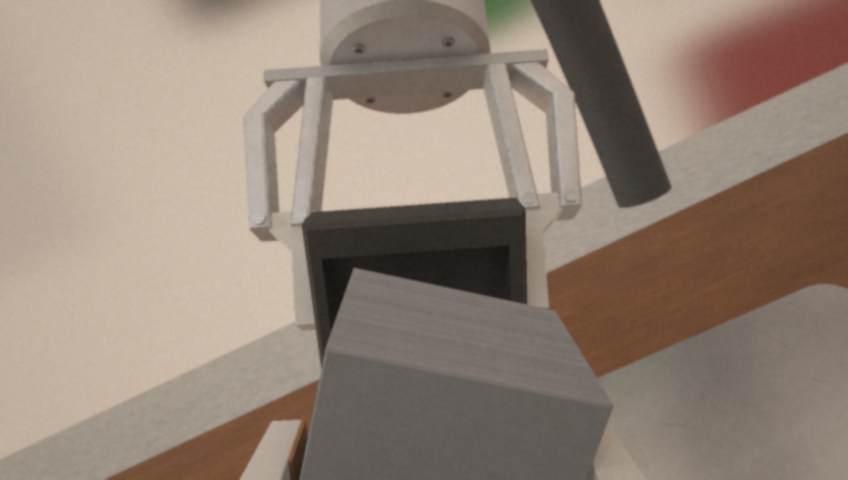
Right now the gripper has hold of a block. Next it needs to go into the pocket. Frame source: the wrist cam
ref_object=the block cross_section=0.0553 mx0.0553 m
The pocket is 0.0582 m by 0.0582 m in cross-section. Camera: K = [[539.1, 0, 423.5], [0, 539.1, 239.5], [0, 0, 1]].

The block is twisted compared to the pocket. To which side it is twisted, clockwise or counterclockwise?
Clockwise
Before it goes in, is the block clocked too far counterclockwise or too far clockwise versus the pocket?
clockwise
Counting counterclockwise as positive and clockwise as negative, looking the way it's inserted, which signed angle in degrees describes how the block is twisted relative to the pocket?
-17°
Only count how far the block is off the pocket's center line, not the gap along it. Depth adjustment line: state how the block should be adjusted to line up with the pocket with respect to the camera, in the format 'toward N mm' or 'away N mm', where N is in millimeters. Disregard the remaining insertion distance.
toward 1.2 mm
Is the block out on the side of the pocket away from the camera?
Yes
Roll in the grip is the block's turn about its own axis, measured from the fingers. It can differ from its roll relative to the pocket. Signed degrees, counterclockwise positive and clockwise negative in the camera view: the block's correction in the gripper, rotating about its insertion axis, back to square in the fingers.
16°
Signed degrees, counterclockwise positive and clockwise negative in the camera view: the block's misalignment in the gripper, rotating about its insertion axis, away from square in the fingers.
-16°
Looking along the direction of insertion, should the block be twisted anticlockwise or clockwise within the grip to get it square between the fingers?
anticlockwise
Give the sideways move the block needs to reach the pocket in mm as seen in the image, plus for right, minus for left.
-2.6 mm
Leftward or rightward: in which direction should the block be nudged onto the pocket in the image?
Leftward
